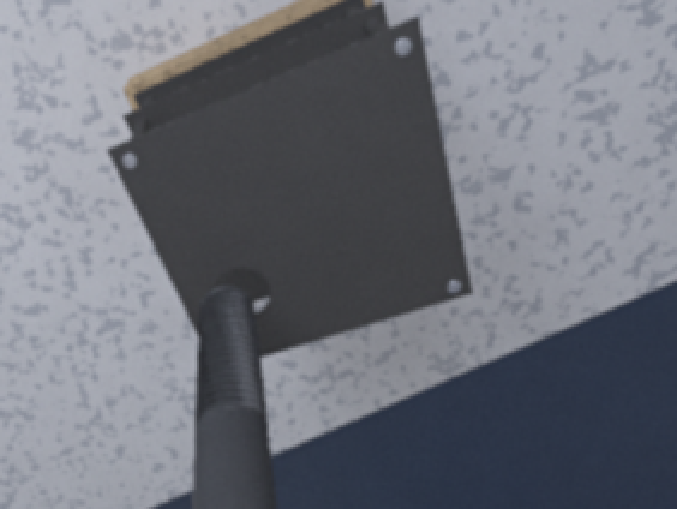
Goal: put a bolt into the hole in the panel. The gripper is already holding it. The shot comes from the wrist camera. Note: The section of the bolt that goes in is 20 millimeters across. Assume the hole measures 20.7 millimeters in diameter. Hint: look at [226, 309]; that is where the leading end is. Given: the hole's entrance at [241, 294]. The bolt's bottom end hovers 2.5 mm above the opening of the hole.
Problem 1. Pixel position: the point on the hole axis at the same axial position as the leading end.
[241, 298]
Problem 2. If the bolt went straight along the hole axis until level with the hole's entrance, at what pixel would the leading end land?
[226, 305]
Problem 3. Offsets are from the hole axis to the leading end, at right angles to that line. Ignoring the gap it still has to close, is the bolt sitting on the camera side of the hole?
No
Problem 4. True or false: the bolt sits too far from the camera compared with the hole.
True
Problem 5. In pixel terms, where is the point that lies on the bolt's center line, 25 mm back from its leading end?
[228, 351]
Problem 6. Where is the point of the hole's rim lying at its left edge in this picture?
[211, 296]
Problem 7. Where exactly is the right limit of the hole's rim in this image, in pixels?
[271, 292]
